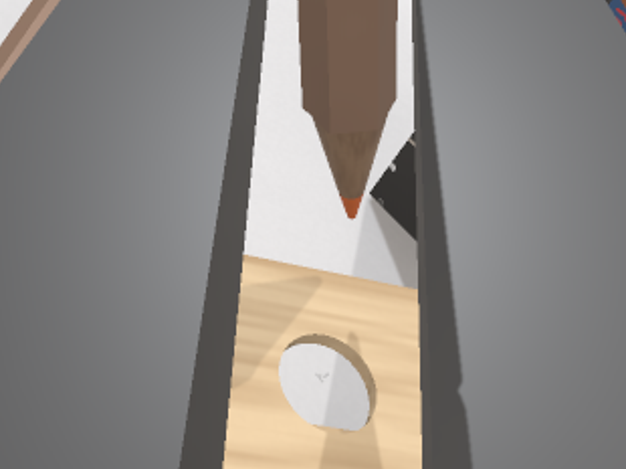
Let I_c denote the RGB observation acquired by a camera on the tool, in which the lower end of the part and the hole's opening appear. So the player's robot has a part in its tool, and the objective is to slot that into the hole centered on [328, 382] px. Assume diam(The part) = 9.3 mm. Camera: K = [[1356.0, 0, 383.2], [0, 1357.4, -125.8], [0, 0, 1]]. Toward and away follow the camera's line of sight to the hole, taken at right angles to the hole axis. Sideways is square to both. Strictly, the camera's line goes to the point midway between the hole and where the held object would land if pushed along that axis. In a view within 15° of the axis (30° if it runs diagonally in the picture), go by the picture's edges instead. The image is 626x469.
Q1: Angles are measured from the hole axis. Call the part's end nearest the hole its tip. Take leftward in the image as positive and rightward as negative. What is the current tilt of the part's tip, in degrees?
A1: -24°
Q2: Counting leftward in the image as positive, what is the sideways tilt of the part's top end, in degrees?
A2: 24°
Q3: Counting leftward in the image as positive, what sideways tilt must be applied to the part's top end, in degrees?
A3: -24°
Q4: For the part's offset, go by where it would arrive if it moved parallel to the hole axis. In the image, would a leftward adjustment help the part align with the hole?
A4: No
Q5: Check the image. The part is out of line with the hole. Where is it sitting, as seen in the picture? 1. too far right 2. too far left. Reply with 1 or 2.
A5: 2
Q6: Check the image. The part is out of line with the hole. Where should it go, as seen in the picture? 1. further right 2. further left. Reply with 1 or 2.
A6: 1
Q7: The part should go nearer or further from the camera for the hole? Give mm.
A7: Nearer, 13 mm.
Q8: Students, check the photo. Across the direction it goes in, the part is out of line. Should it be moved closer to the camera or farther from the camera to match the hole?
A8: Closer
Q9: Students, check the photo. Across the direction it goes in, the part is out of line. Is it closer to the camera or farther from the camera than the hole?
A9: Farther
